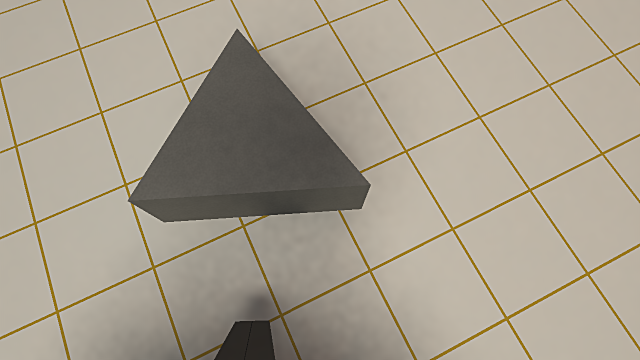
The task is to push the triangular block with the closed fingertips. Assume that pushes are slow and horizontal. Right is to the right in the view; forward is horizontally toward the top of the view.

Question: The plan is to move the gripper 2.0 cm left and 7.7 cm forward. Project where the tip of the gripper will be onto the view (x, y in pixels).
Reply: (213, 110)

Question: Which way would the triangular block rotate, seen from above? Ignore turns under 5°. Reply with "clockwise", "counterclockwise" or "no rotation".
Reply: clockwise

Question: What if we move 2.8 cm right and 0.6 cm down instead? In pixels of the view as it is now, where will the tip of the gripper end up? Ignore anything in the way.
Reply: (344, 333)
